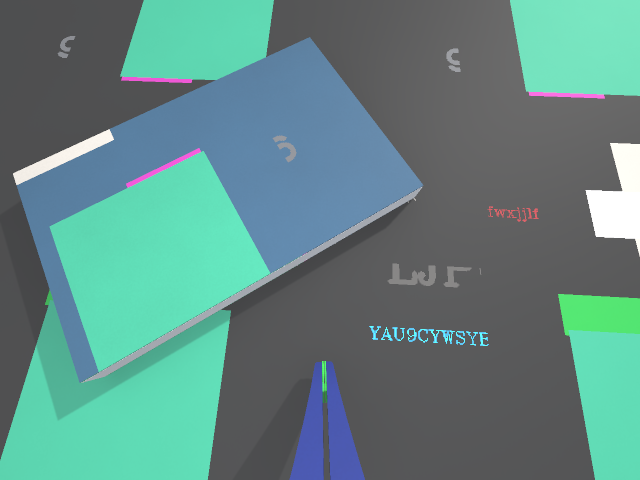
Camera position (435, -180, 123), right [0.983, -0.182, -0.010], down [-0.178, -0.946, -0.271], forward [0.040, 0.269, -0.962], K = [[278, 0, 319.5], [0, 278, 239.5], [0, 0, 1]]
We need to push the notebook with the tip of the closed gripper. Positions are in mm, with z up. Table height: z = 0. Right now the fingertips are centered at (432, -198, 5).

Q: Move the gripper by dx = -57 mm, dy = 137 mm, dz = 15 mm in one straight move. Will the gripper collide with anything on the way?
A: Yes.

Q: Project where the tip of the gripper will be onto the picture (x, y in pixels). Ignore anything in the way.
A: (146, 79)

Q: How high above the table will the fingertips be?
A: 20 mm
